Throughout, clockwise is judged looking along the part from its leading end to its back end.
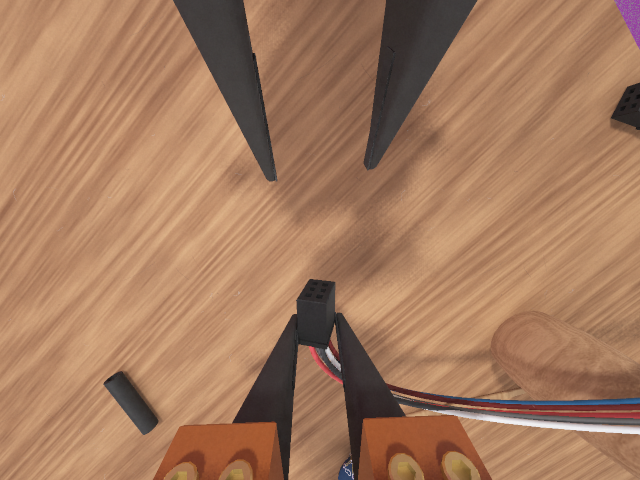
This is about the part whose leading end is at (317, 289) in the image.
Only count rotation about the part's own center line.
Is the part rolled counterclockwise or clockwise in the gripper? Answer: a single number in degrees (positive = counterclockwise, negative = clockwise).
-16.2
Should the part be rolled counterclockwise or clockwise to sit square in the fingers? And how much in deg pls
16.2° counterclockwise
